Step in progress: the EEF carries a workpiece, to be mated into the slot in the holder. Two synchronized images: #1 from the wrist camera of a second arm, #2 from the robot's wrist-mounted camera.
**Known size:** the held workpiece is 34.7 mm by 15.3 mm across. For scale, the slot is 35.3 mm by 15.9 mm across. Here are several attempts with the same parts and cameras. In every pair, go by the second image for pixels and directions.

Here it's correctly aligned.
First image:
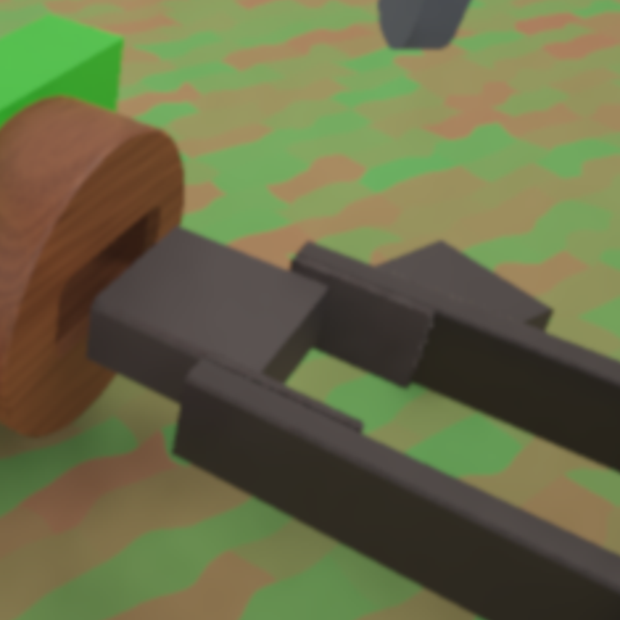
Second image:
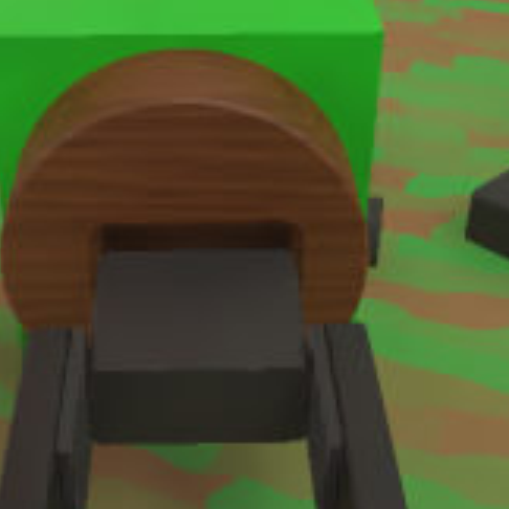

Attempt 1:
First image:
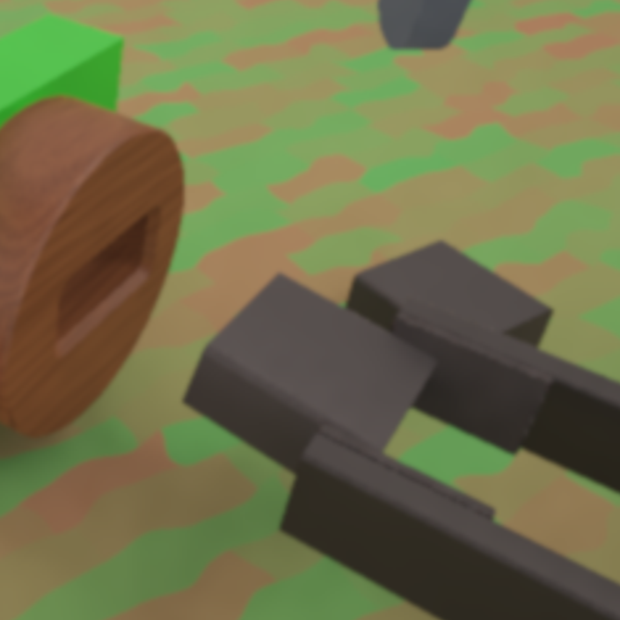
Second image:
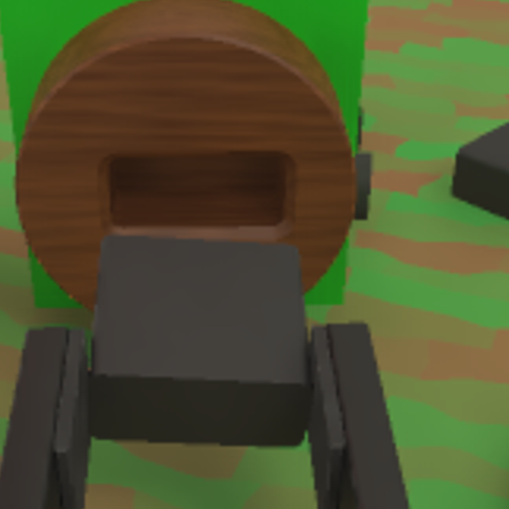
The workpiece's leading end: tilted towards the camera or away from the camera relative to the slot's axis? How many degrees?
towards, 8°
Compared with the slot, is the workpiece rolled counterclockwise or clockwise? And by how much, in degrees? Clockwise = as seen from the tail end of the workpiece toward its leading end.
clockwise, 5°
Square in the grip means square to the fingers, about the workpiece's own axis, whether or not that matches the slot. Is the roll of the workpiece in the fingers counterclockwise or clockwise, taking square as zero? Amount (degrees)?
clockwise, 5°
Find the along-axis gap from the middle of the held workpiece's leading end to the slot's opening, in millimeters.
27.7 mm

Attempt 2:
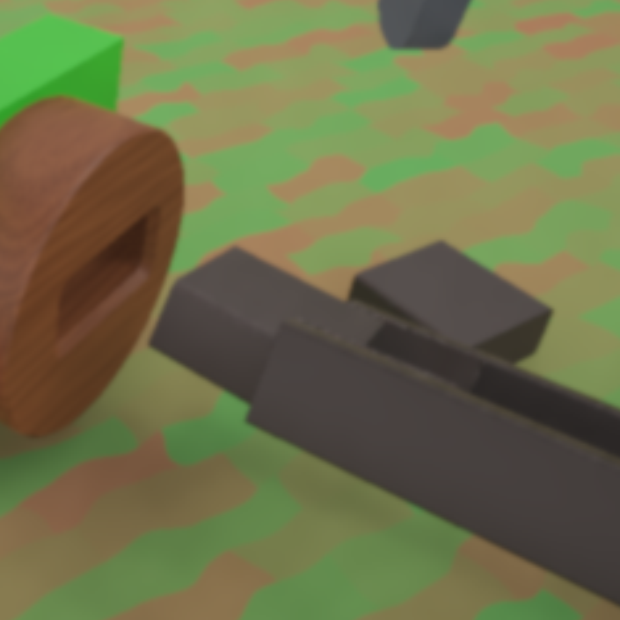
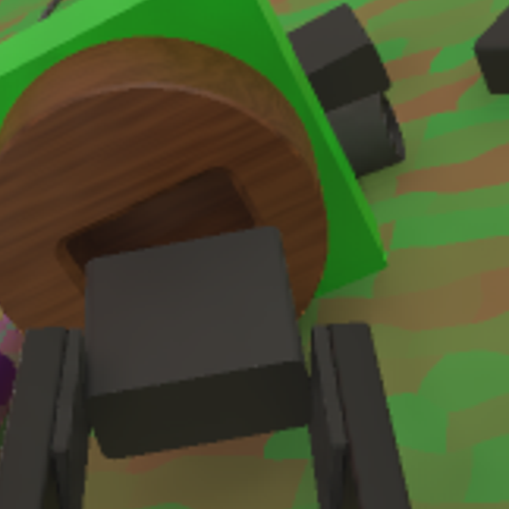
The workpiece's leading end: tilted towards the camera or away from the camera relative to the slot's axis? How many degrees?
towards, 6°
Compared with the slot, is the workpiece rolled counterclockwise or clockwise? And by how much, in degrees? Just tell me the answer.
clockwise, 17°
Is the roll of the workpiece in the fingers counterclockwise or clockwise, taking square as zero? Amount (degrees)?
counterclockwise, 10°
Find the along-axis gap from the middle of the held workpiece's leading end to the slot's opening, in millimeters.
16.0 mm

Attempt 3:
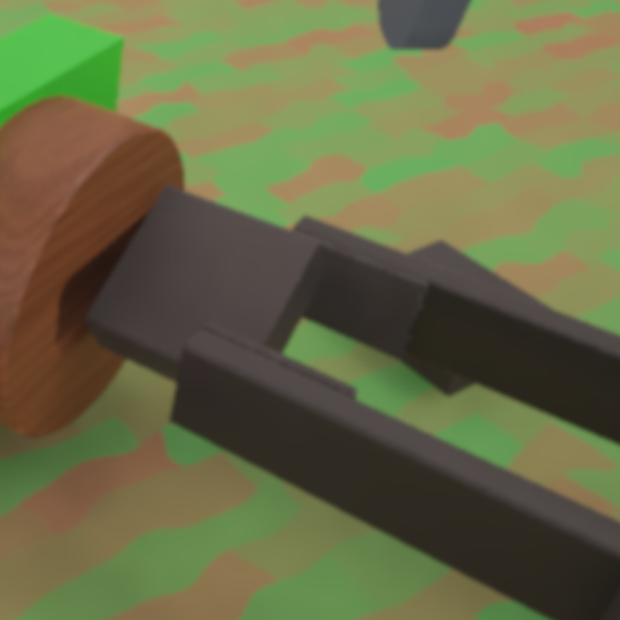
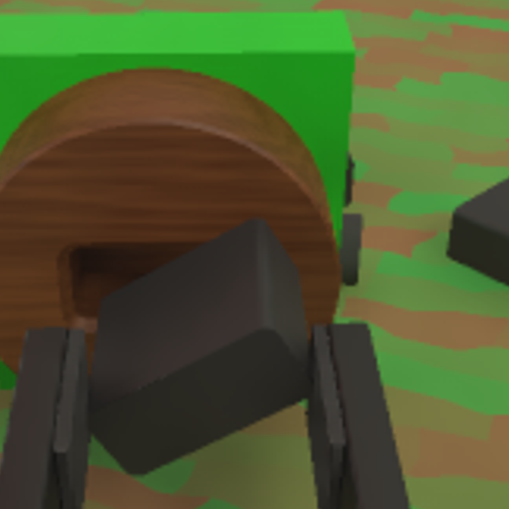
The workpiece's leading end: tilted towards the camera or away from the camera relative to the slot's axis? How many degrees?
away, 1°
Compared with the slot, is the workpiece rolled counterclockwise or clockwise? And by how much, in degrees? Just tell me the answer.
counterclockwise, 31°
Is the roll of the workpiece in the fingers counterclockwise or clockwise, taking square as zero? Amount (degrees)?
counterclockwise, 31°
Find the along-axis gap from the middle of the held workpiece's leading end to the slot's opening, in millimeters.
2.2 mm

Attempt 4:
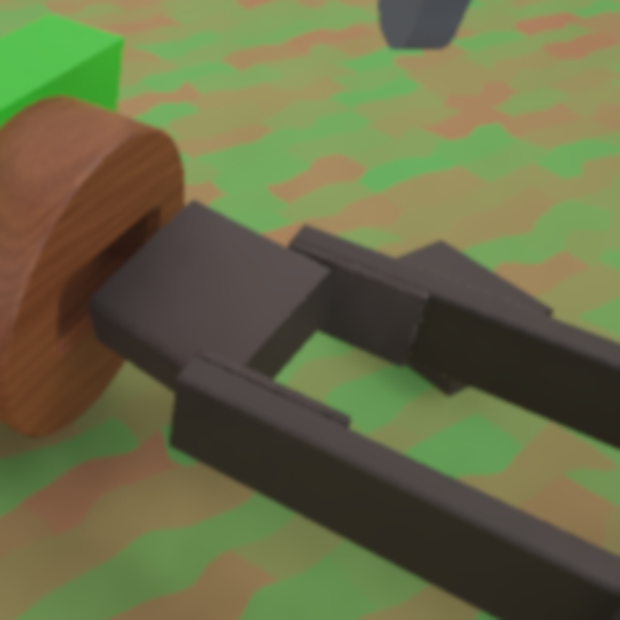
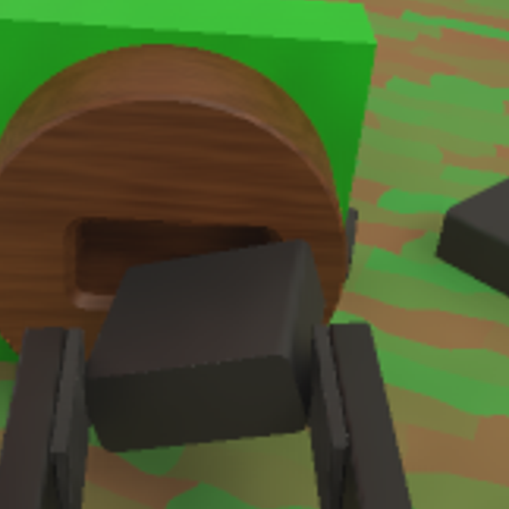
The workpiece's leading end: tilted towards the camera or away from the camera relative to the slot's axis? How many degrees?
away, 1°
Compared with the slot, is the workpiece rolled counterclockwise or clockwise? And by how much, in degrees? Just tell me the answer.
counterclockwise, 21°
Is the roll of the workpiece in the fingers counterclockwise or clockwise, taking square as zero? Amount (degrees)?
counterclockwise, 16°
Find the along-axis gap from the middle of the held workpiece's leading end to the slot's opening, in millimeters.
3.5 mm

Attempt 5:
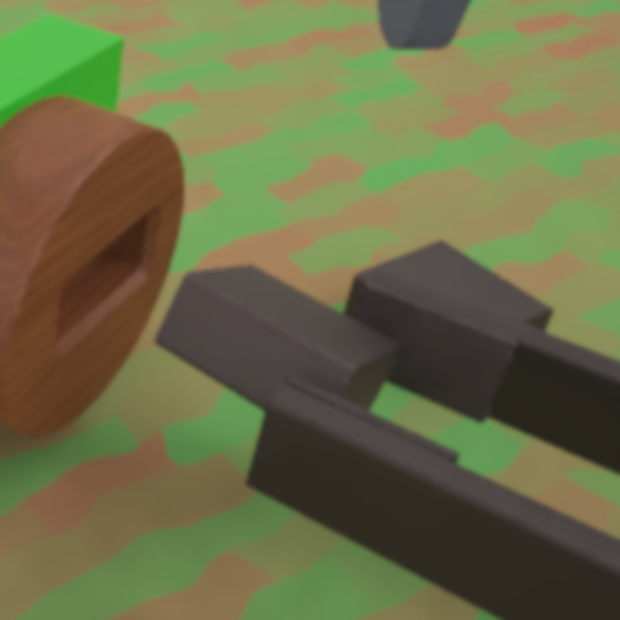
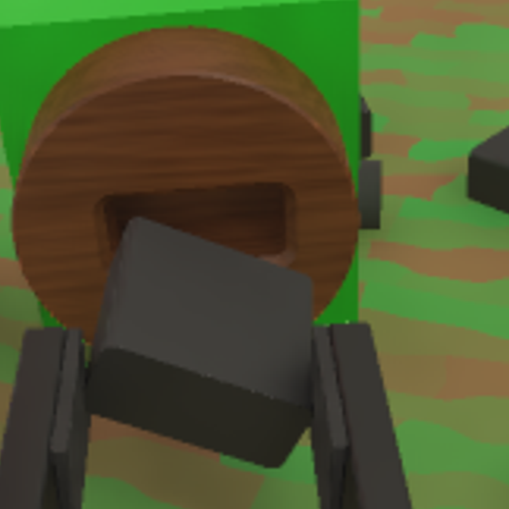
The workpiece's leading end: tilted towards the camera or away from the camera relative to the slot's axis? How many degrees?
towards, 4°
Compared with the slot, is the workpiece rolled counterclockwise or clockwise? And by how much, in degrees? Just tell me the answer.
clockwise, 25°
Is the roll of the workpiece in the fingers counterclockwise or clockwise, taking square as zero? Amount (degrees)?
clockwise, 21°
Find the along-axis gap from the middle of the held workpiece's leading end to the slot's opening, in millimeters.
20.3 mm
